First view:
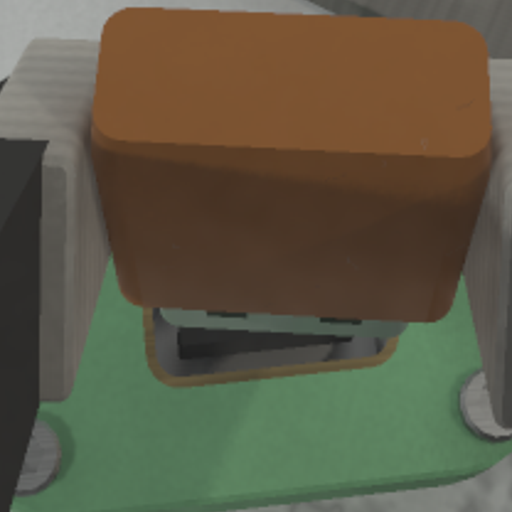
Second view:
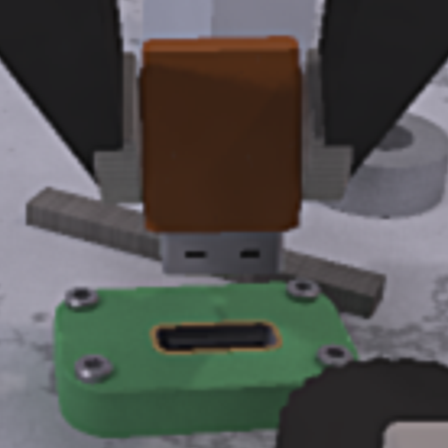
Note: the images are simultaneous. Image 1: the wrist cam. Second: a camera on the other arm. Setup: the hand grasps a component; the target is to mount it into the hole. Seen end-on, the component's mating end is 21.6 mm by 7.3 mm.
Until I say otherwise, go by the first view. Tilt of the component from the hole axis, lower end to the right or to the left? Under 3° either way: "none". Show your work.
Lower end at [284, 290]
30 mm back along its center line: [289, 148]
If it were straight, that would be at [321, 200]
The difference has a component of 29.6 px to the left
At about 14.0 px/mm, that's 29.6 / 14.0 = 2.1 mm
Its tail end leans asin(2.1 / 30) = 4° that way, so its lower end points to the right
So: right
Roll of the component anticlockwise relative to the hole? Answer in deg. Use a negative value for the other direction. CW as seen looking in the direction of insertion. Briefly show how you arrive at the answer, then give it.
Across its lower end, its midline runs from [161, 283] to [409, 297]
Matched to the hole, that would run from [161, 305] to [407, 276]
So it's rolled about 10° clockwise
So: -10
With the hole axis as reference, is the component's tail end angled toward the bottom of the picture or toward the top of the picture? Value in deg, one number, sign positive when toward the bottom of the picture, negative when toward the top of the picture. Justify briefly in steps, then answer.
Lower end at [284, 290]
30 mm back along its center line: [289, 148]
If it were straight, that would be at [321, 200]
The difference has a component of 52.9 px toward the top of the picture
At about 14.01 px/mm, that's 52.9 / 14.01 = 3.8 mm
Its tail end leans asin(3.8 / 30) = 7° that way, so its lower end points toward the bottom of the picture
So: -7
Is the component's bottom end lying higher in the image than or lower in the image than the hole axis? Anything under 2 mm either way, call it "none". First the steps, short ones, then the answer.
Lower end at [284, 290], hole at [270, 322]
Gap along the axis ≈ 15.2 mm
Pushed straight in, it lands at [270, 324]
Its miss has a component of 1.8 px toward the bottom of the picture
Scale that way ≈ 10.95 px/mm
Offset = 1.8 / 10.95 = 0.2 mm
So: none
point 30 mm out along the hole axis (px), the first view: [300, 248]
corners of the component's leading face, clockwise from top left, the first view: [164, 242], [408, 255], [409, 340], [157, 326]
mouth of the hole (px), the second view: [216, 337]
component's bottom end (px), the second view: [222, 267]
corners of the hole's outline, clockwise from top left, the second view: [153, 327], [270, 322], [280, 346], [159, 352]
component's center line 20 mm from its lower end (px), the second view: [221, 162]
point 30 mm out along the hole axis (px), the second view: [228, 194]
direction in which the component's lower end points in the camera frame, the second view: [0.03, 0.94, 0.33]
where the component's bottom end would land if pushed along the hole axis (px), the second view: [216, 337]
